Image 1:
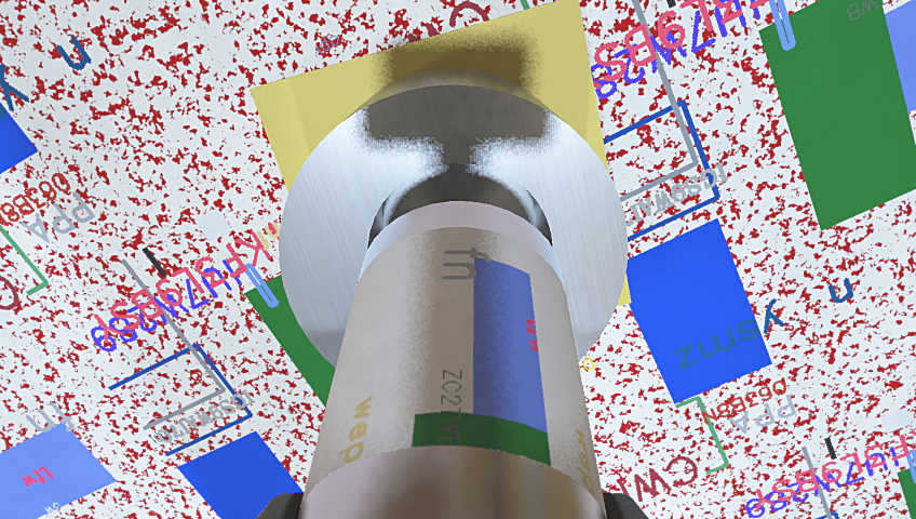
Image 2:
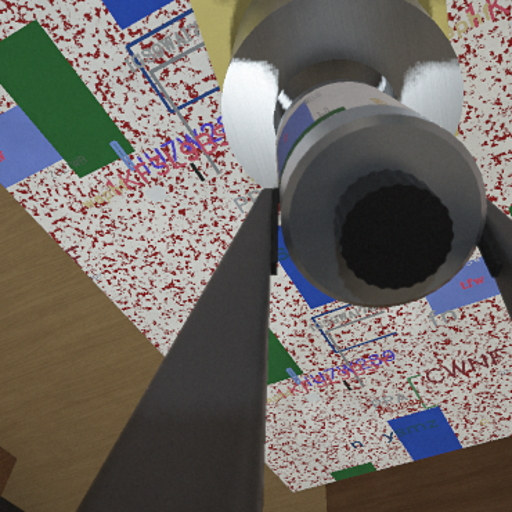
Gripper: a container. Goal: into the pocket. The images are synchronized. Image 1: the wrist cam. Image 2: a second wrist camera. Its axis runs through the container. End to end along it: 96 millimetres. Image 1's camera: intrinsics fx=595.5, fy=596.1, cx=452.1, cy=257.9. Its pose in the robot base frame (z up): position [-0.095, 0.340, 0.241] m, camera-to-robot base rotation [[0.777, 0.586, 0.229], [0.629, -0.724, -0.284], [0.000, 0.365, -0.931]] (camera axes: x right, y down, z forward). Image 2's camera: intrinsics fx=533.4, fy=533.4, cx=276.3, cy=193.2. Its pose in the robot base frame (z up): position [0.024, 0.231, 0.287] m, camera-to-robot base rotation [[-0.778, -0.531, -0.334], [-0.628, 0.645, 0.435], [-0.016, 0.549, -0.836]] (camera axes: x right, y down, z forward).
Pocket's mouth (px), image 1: (460, 254)
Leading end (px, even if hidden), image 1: (461, 282)
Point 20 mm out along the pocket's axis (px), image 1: (461, 282)
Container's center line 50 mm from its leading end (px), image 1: (455, 449)
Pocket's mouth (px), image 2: (336, 120)
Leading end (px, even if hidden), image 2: (340, 144)
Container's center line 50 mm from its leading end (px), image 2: (361, 179)
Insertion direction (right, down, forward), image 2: [0.02, -0.55, 0.84]
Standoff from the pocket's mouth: 2.1 cm
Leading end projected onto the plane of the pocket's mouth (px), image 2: (335, 121)
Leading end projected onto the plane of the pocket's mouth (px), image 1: (460, 253)

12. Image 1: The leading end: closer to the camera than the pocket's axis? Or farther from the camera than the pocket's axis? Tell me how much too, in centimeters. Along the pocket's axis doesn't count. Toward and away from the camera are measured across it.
0.0 cm

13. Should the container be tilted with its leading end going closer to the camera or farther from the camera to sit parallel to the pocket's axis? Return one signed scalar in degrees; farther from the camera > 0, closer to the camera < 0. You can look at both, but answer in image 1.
15

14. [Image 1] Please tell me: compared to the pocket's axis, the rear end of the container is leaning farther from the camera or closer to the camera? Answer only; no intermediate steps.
Farther
